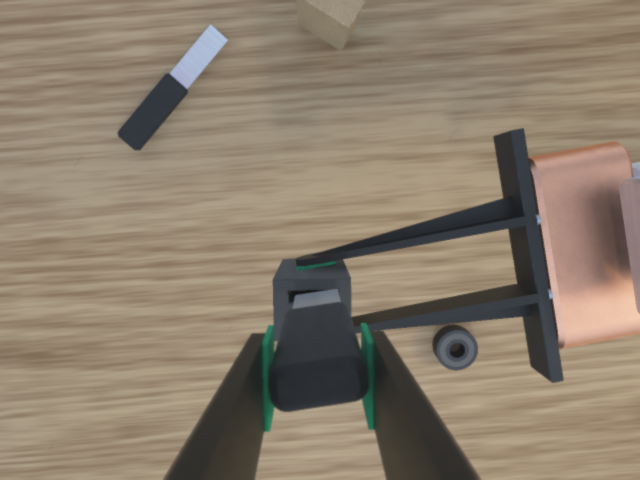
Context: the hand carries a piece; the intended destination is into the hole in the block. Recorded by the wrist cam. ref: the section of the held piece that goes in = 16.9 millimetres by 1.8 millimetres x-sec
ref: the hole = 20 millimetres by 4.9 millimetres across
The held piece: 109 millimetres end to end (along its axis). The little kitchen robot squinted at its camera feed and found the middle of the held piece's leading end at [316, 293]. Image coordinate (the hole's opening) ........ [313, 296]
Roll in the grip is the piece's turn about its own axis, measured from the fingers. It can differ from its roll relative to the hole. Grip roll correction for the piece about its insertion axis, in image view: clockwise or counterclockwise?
clockwise

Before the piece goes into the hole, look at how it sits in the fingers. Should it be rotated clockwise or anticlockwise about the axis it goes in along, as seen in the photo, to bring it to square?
It should be rotated clockwise.

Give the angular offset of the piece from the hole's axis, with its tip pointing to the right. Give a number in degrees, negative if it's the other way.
0

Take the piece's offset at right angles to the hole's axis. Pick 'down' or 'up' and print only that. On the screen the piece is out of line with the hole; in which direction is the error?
up

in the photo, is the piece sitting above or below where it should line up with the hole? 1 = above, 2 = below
1

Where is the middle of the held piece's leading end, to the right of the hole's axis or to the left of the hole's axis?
right

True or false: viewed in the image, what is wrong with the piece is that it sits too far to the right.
True

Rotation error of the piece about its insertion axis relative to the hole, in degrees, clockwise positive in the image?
-8

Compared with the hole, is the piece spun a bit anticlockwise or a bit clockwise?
anticlockwise

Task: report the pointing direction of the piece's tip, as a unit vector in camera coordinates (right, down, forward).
[-0.01, -0.07, 1.00]

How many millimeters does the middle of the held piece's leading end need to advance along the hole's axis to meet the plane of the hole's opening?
Can't tell exactly from nearly end-on: probably 0 to 17 mm. A side view would settle it.

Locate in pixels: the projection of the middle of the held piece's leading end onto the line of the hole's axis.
[313, 297]

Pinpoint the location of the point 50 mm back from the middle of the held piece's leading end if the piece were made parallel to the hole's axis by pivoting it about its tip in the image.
[317, 321]

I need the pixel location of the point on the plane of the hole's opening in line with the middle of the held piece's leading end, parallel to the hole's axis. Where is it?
[316, 292]
